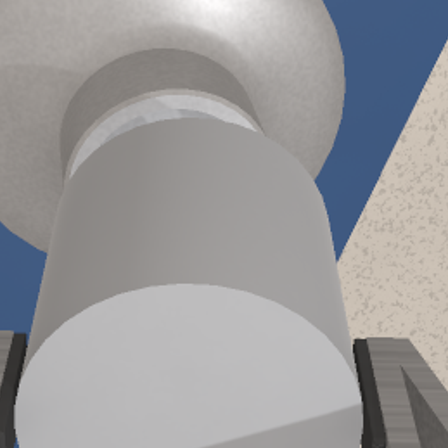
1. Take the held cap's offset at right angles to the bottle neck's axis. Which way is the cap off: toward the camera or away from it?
Toward the camera, 4 mm.

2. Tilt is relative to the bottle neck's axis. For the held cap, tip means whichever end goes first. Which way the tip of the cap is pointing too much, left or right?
It points too much to the right.

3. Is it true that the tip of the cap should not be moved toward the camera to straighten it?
No

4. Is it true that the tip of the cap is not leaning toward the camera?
Yes

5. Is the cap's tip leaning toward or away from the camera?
It's leaning away from the camera.
